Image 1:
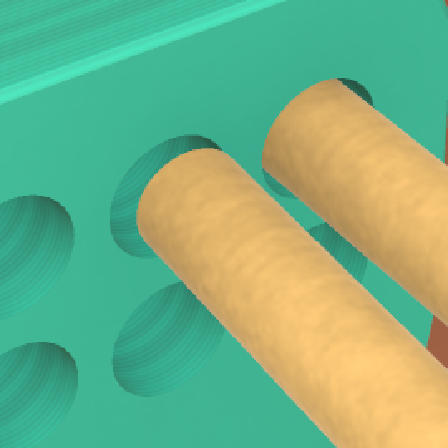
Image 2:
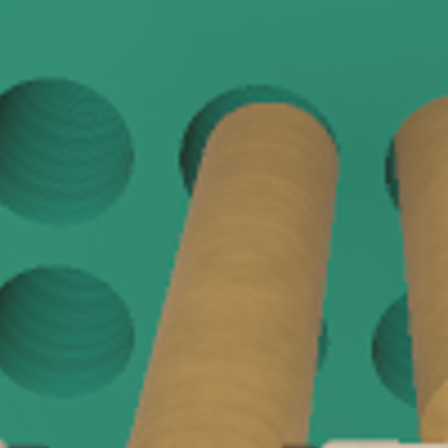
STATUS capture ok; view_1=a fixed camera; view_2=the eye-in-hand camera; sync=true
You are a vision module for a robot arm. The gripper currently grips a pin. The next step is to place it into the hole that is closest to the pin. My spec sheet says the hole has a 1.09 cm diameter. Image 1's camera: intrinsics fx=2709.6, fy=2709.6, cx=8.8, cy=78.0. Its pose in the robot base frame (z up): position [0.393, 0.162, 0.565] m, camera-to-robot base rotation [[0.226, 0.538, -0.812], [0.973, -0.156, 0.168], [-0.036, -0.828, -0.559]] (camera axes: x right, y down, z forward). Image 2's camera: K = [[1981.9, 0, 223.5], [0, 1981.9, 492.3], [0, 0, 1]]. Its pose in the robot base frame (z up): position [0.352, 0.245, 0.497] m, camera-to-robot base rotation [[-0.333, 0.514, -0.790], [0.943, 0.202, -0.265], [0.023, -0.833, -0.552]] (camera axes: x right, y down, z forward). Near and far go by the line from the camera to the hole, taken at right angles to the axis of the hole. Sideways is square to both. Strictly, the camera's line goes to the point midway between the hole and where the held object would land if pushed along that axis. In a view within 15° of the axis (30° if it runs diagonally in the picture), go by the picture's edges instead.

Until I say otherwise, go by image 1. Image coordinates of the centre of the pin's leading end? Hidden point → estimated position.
(181, 192)

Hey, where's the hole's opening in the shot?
(169, 197)

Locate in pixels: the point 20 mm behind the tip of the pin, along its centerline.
(321, 336)

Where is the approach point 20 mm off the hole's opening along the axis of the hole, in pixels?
(322, 336)

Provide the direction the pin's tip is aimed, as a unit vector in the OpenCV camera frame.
[-0.45, -0.48, 0.75]

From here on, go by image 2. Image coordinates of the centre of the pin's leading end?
(271, 158)

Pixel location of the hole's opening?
(259, 160)

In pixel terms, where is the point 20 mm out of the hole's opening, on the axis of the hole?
(251, 298)

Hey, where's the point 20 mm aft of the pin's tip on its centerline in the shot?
(246, 294)

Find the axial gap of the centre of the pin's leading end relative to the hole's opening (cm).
0.03

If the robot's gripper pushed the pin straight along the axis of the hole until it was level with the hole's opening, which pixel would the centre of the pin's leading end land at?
(271, 156)

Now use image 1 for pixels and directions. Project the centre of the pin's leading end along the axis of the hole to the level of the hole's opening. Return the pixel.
(178, 190)
